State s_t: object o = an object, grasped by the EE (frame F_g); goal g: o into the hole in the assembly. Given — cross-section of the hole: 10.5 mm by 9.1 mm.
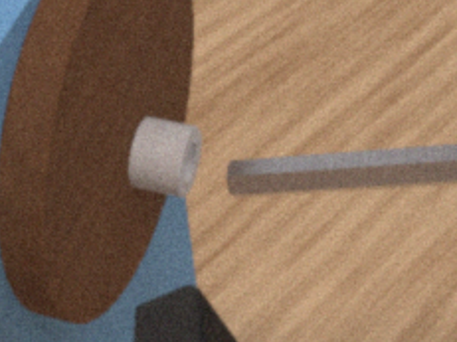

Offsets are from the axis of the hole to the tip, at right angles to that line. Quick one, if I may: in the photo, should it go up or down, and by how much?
Up, 2.3 mm
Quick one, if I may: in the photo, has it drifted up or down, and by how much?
Down, 2.3 mm
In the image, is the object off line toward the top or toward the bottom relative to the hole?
Toward the bottom
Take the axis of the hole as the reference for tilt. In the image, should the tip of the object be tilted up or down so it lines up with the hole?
up
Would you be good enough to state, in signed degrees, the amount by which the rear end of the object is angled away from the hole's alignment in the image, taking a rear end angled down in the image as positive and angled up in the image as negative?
-15°
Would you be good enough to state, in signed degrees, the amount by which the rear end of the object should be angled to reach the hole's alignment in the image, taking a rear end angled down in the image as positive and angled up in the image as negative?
+15°
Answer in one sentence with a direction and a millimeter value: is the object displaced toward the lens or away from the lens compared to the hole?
It is displaced 3.0 mm away from the lens.
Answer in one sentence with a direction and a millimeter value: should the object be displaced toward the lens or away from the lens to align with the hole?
It should be displaced 3.0 mm toward the lens.
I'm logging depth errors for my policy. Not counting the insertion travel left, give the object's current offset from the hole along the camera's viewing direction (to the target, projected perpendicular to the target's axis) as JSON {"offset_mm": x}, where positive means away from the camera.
{"offset_mm": 3.0}
